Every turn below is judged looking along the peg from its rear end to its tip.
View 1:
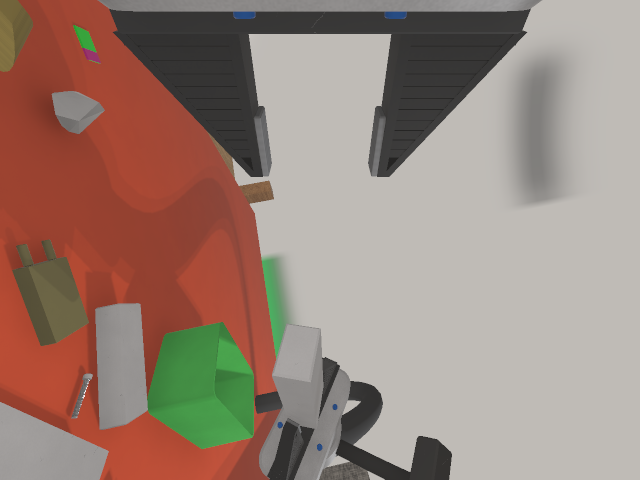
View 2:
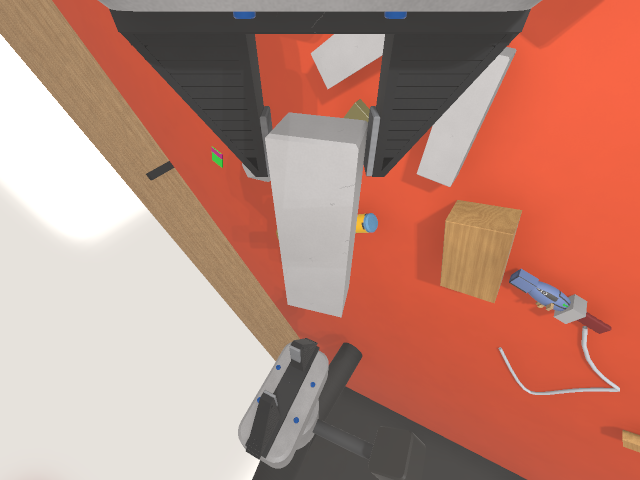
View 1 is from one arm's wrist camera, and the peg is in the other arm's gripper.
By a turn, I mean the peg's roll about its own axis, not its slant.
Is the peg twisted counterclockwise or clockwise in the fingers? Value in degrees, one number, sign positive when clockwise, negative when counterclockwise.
+15
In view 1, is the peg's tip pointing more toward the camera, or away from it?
toward
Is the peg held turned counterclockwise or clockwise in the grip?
clockwise
